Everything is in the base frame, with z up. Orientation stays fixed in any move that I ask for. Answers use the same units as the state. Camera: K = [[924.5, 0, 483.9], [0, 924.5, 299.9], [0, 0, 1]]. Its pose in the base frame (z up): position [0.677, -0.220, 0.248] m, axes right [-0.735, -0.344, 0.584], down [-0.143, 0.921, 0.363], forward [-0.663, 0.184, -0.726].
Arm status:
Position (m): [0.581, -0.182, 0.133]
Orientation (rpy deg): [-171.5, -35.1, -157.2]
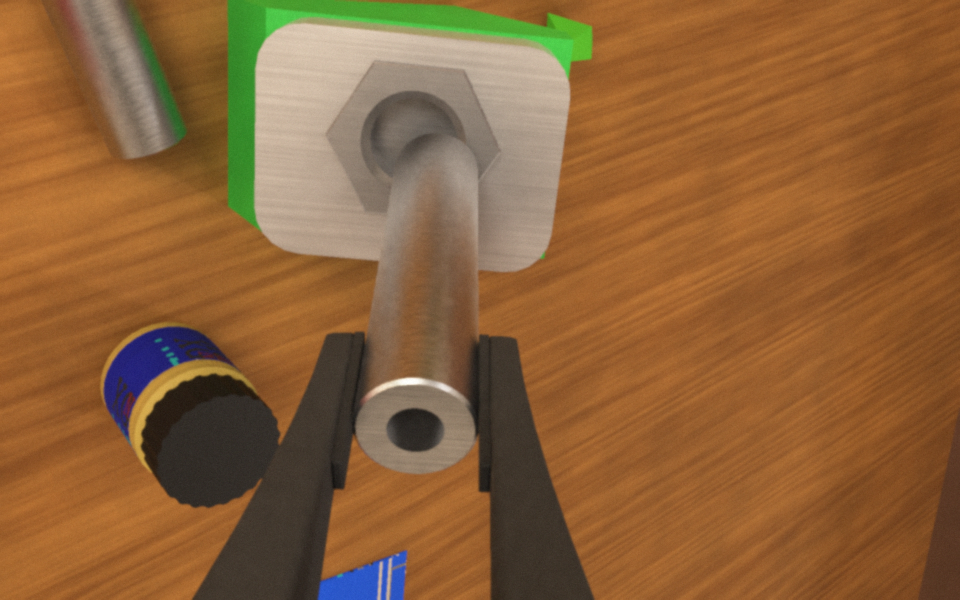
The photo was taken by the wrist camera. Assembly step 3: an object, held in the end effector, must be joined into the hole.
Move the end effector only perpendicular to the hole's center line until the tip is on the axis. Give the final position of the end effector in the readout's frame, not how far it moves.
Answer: [0.587, -0.186, 0.130]

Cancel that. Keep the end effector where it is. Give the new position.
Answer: [0.581, -0.182, 0.133]
